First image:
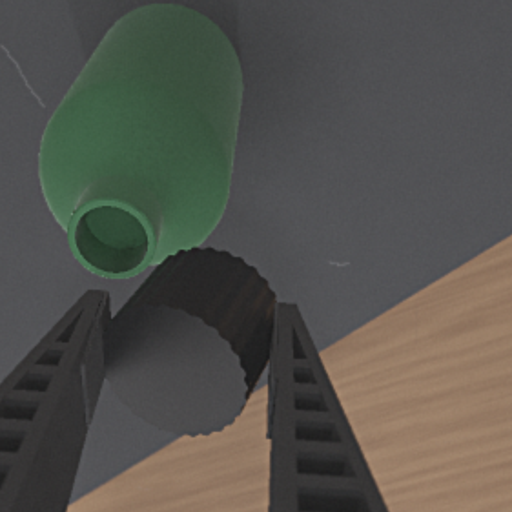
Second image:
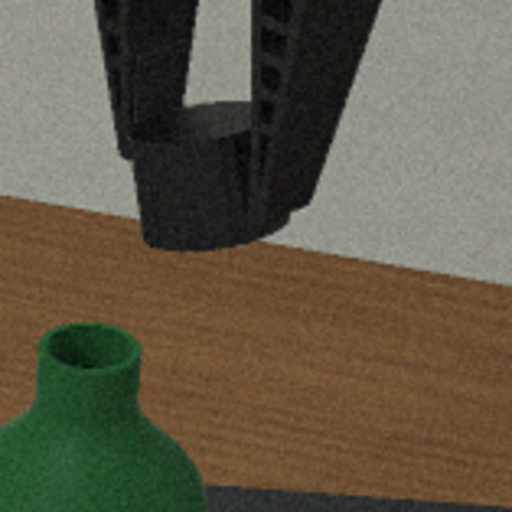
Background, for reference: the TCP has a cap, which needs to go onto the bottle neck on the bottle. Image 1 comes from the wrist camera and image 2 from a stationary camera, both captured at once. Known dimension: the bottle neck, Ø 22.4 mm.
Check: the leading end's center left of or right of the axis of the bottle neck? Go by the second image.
Right
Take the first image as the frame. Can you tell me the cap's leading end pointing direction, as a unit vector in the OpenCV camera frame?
[0.33, -0.60, 0.73]
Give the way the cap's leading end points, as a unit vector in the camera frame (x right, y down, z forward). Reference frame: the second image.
[0.20, 0.93, 0.31]
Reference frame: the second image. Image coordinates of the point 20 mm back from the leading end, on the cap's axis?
(202, 134)
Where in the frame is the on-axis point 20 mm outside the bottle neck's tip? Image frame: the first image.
(96, 281)
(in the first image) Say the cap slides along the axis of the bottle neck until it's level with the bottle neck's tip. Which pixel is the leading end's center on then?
(225, 226)
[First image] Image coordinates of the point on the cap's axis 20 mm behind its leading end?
(176, 366)
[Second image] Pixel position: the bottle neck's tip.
(89, 346)
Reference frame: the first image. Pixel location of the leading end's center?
(213, 312)
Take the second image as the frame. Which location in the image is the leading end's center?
(216, 228)
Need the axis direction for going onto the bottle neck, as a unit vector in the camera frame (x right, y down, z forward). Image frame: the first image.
[0.06, -0.64, 0.76]
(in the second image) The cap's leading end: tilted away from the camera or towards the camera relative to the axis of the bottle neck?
Towards
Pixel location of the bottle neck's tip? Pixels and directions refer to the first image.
(111, 240)
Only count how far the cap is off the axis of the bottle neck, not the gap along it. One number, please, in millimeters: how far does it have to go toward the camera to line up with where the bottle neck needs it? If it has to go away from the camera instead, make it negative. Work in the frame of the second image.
-15.2 mm
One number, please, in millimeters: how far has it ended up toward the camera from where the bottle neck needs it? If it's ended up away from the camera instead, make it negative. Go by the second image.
+15.2 mm
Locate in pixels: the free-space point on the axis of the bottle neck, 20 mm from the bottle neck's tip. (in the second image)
(93, 265)
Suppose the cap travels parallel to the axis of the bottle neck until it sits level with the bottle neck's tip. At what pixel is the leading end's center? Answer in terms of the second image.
(203, 390)
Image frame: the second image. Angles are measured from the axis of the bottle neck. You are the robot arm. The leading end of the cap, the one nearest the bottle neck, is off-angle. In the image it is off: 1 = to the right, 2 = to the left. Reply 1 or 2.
1
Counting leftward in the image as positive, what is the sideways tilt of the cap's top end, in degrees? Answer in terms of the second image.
12°
